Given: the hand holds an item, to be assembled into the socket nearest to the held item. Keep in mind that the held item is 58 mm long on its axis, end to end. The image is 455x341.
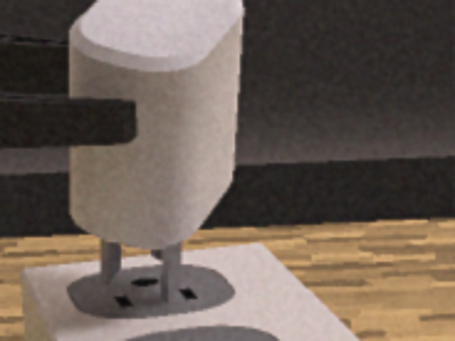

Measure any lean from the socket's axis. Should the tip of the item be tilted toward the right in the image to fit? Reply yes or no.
yes
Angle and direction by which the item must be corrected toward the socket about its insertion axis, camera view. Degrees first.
35° counterclockwise
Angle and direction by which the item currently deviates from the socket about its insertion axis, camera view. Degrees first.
35° clockwise
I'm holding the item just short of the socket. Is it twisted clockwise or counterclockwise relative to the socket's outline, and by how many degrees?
Clockwise, 35 degrees.
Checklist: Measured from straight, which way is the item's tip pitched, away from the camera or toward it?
The tip is pitched 21° away from the camera.
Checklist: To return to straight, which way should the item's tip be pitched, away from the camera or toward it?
The tip should be pitched 21° toward the camera.
